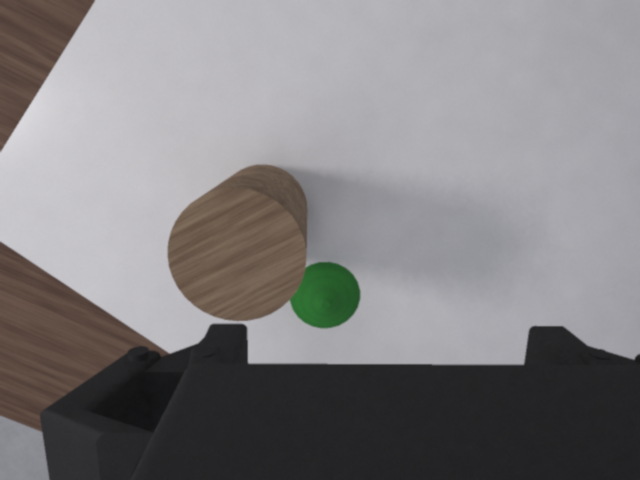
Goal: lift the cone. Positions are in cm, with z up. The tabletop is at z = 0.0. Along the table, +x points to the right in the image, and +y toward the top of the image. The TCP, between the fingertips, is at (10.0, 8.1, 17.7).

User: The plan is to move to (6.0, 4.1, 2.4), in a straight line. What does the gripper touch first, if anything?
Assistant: The cylinder
